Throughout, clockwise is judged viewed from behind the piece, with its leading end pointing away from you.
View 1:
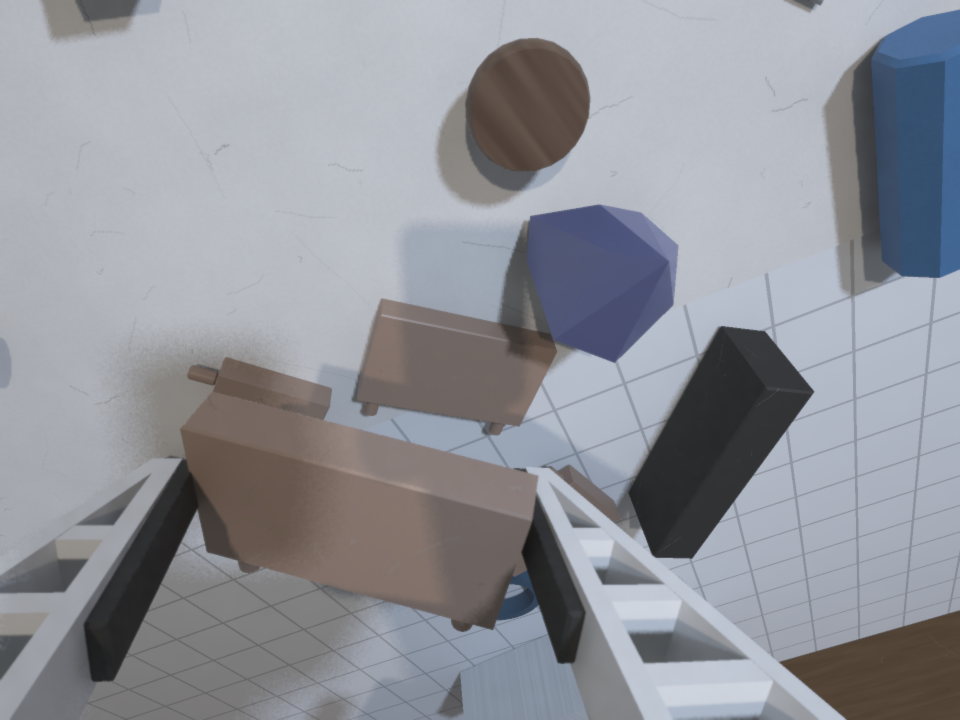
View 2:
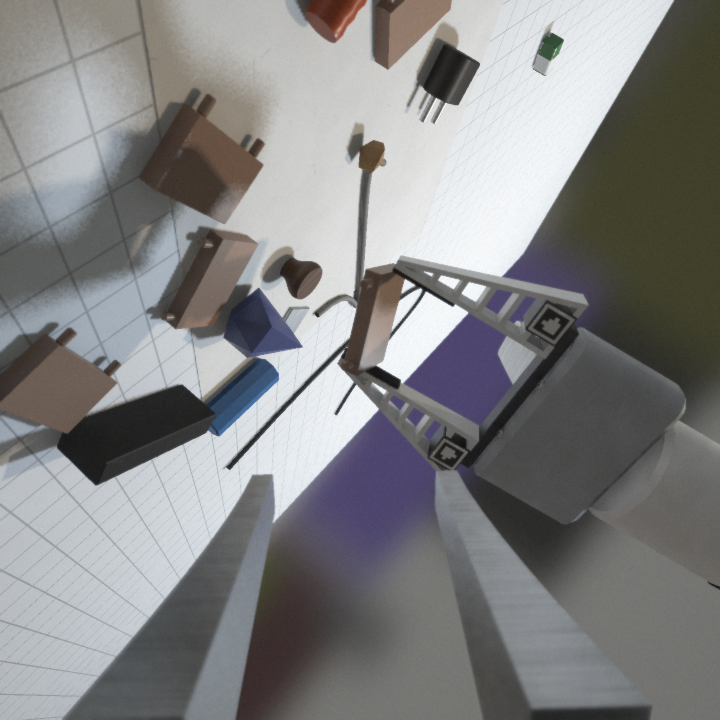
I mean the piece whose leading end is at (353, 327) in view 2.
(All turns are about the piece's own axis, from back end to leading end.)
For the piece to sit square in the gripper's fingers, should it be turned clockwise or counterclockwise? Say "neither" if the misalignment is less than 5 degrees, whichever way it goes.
Counterclockwise
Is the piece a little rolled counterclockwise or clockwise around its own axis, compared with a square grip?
Clockwise
